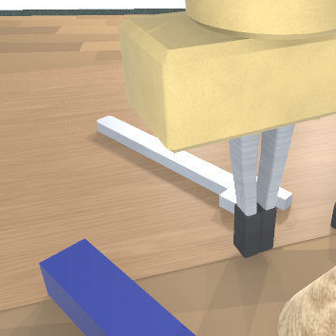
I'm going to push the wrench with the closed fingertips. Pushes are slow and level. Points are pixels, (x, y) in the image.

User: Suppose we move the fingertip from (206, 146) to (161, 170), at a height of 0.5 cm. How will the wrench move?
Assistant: It slides, and turns counterclockwise by about 20° (seen from above).
